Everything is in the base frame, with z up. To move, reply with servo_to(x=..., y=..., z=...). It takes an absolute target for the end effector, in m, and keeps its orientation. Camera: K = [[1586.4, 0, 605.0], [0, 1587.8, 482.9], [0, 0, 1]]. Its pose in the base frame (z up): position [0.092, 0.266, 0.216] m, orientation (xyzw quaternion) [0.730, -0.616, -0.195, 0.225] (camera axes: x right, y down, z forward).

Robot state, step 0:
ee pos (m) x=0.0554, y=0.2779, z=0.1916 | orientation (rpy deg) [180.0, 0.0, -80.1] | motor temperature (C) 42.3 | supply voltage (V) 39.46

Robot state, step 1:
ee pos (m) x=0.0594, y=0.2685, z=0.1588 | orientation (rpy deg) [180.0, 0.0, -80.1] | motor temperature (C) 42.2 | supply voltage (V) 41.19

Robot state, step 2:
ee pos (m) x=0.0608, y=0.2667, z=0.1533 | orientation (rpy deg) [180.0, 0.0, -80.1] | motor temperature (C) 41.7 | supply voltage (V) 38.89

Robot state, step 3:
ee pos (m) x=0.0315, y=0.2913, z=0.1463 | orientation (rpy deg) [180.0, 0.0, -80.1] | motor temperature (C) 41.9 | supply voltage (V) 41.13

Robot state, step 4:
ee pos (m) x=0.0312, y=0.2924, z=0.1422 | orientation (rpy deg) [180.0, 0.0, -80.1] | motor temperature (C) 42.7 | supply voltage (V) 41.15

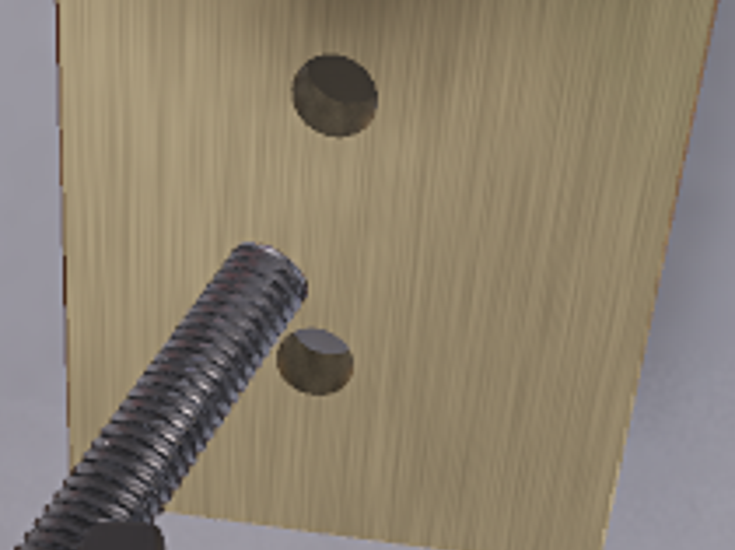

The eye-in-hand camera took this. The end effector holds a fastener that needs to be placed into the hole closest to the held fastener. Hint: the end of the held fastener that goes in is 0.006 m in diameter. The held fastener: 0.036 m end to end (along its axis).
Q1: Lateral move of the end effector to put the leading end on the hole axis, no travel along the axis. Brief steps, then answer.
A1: Now at x=0.0312, y=0.2924, z=0.1422
Move by x=0.0009, y=0.0002, z=0.0000
x: 0.0312 + 0.0009 = 0.0321
y: 0.2924 + 0.0002 = 0.2926
z: 0.1422 + 0.0000 = 0.1422
Answer: servo_to(x=0.0321, y=0.2926, z=0.1422)

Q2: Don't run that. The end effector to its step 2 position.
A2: servo_to(x=0.0608, y=0.2667, z=0.1533)
